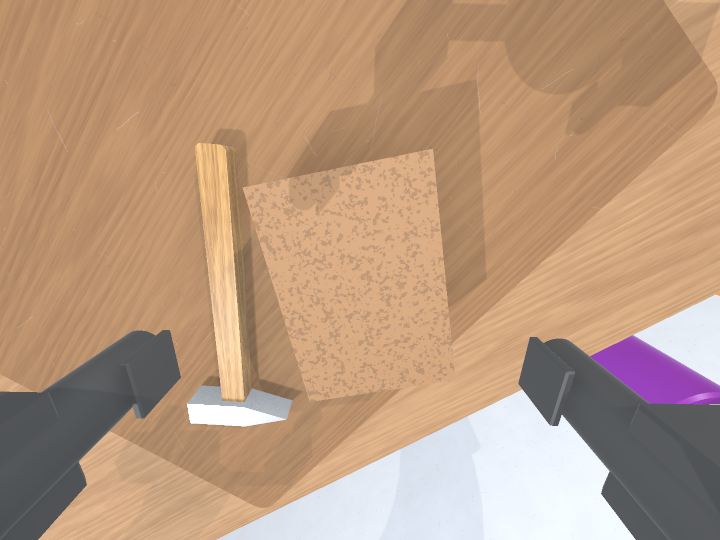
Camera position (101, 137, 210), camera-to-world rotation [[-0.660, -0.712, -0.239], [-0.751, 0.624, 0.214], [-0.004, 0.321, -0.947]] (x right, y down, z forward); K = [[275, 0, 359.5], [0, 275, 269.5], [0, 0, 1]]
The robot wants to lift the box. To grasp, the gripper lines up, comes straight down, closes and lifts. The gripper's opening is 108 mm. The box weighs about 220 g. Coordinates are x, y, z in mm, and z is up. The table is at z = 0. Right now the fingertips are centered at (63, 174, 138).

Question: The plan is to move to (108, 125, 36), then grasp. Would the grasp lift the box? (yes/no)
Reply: no

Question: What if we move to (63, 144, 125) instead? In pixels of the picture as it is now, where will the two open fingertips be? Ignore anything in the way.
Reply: (256, 279) and (581, 286)

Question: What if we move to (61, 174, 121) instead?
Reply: (210, 329) and (499, 334)

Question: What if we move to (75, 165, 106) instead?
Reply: (215, 273) and (484, 278)

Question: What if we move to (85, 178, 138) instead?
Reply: (106, 311) and (472, 318)
